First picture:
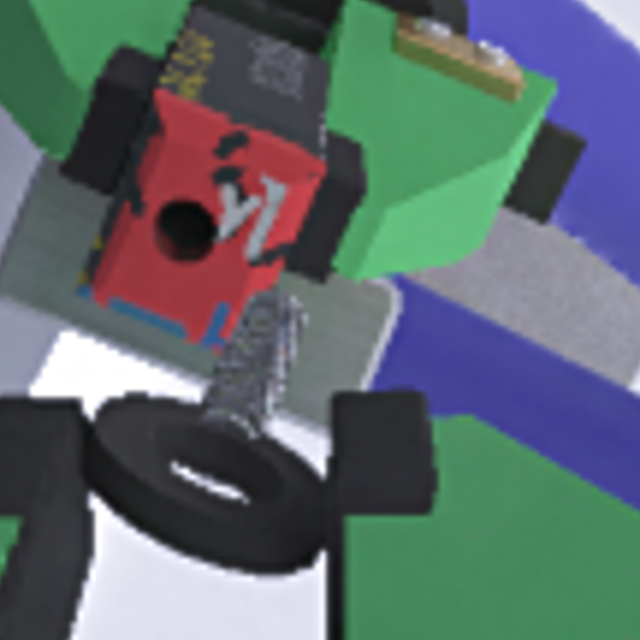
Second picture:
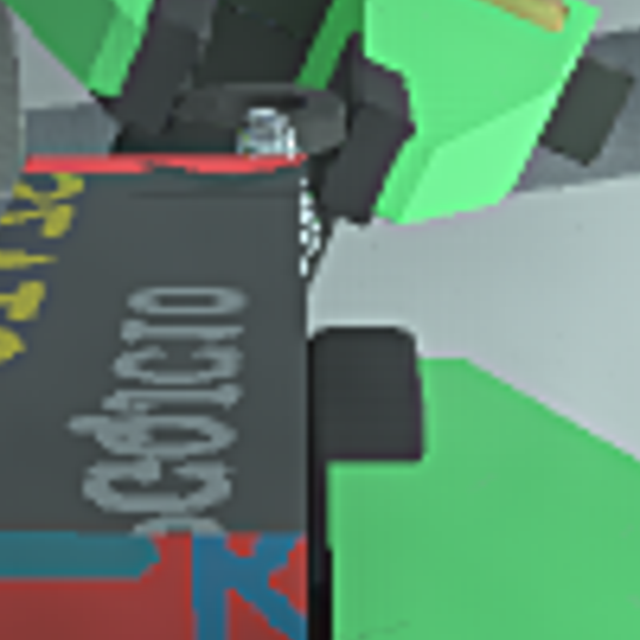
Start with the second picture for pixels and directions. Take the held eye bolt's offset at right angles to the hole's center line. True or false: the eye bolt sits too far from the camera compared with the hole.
True

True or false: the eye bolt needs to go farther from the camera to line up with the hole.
False

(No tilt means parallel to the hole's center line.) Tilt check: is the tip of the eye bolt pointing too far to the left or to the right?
right

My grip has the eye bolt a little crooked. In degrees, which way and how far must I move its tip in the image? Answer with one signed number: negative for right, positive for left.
5°

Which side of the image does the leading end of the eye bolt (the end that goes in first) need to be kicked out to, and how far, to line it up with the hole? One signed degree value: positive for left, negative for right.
5°

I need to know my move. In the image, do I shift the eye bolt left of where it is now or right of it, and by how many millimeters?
Left of it, 8 mm
